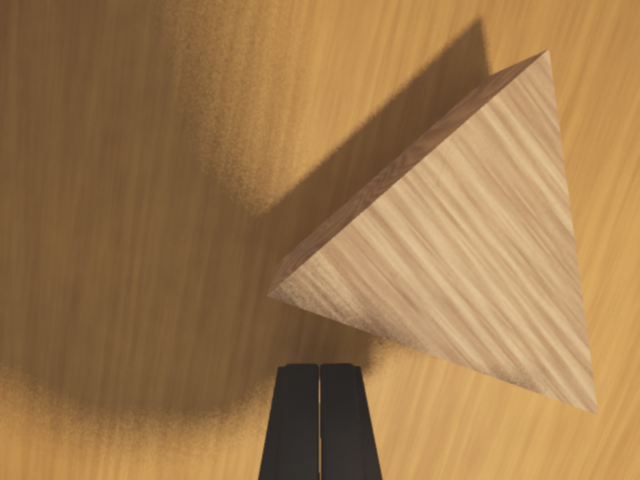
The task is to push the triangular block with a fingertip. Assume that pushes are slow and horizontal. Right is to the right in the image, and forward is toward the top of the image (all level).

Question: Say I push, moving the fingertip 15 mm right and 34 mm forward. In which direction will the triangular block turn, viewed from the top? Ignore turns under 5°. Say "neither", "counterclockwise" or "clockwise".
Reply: clockwise

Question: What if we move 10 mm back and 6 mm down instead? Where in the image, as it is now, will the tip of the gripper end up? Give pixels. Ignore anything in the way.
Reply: (319, 406)

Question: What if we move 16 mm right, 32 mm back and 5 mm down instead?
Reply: (370, 469)
